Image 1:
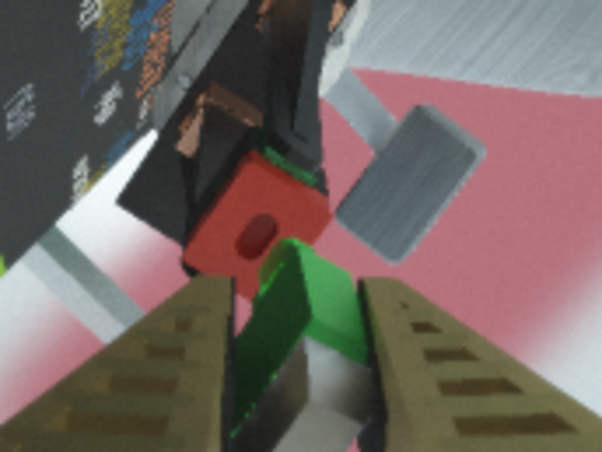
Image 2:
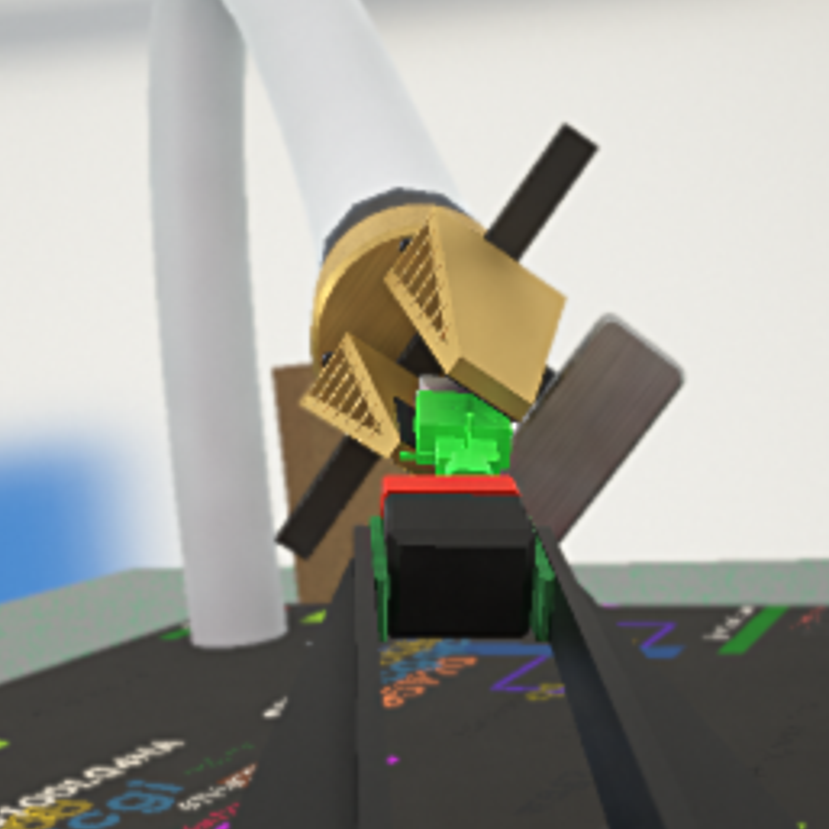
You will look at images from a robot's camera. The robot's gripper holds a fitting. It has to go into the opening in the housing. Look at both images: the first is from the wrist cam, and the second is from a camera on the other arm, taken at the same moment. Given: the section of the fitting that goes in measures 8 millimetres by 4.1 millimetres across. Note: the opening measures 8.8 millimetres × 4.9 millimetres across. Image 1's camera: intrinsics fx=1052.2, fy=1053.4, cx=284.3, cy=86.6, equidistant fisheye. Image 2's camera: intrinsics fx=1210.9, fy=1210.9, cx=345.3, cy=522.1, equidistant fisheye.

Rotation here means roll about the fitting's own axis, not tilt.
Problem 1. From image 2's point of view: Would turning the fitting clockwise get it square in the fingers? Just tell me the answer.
yes
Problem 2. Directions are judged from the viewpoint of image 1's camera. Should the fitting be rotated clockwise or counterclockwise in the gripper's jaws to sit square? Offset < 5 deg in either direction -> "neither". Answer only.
counterclockwise
